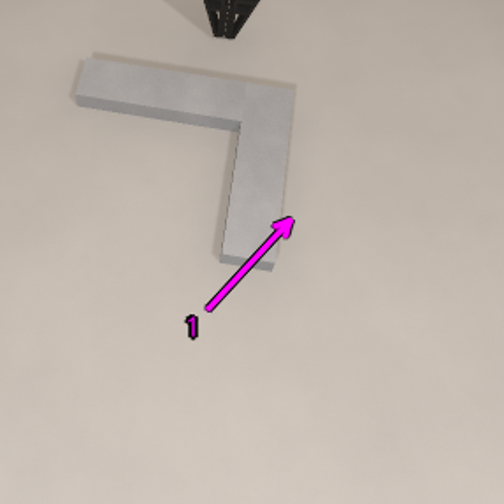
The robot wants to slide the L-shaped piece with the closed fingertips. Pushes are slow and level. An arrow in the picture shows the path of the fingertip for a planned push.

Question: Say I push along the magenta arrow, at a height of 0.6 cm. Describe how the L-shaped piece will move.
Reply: It slides, and turns counterclockwise by about 20° (seen from above).
